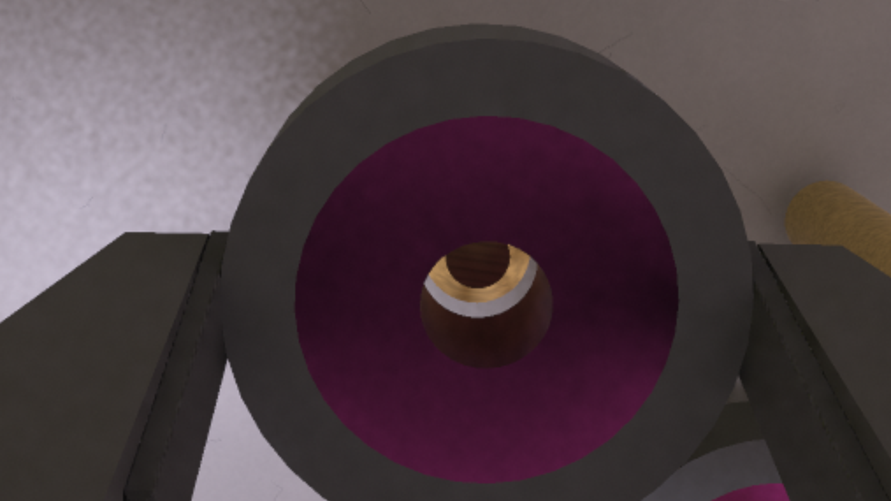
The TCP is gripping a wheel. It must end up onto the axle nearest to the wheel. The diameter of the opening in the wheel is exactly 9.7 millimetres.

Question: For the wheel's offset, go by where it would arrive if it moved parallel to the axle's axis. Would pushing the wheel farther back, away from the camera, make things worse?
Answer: No
